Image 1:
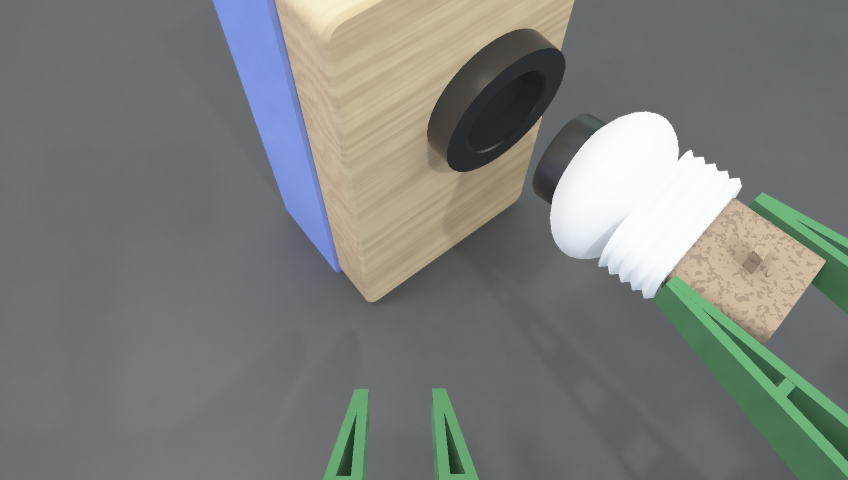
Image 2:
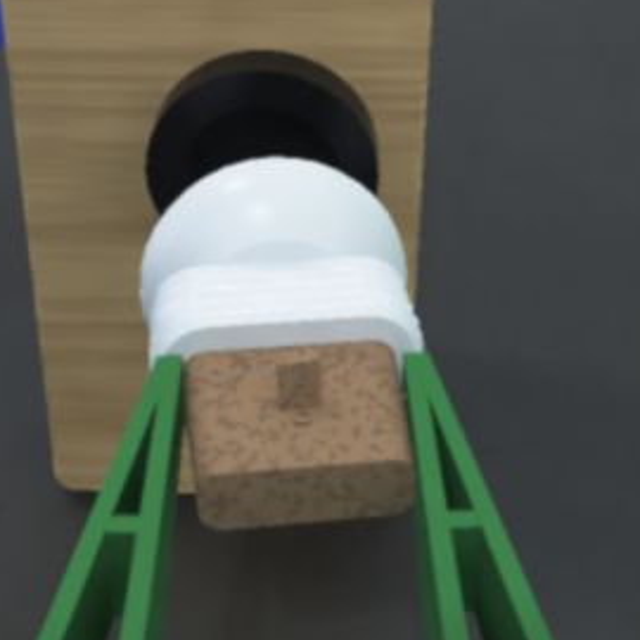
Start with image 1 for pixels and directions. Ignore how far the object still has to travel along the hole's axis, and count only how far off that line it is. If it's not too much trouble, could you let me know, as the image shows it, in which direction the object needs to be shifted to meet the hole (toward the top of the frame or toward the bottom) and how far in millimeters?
Toward the bottom of the frame, 1.8 mm

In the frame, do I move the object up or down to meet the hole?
down

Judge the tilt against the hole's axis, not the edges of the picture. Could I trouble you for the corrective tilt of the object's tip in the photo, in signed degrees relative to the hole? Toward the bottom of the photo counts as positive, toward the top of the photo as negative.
-10°

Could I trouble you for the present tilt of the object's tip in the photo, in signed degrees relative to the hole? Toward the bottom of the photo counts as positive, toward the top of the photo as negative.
+10°
